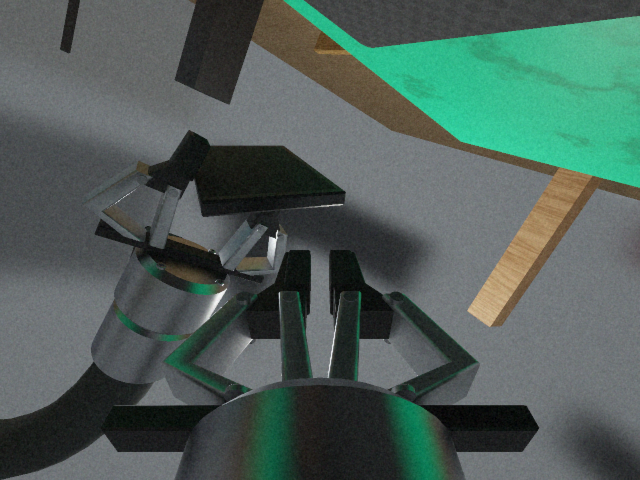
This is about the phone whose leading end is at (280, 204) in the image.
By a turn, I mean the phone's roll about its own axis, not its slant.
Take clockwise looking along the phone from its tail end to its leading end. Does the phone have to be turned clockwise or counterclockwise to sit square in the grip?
Counterclockwise
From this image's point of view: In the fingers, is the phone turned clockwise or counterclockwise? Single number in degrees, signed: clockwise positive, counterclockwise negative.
-31
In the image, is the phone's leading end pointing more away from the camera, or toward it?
Toward
